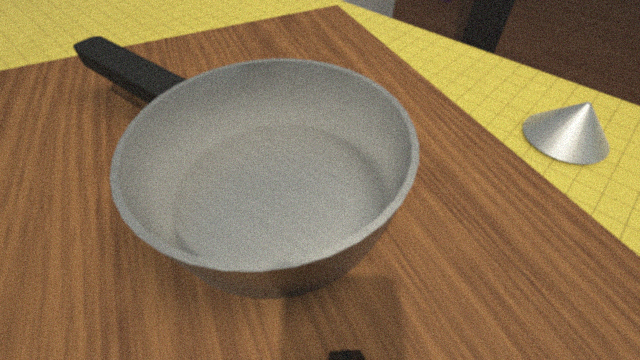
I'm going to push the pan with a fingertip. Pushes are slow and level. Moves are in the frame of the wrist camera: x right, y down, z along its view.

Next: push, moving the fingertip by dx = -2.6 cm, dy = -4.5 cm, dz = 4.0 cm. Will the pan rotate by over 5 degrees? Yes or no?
No
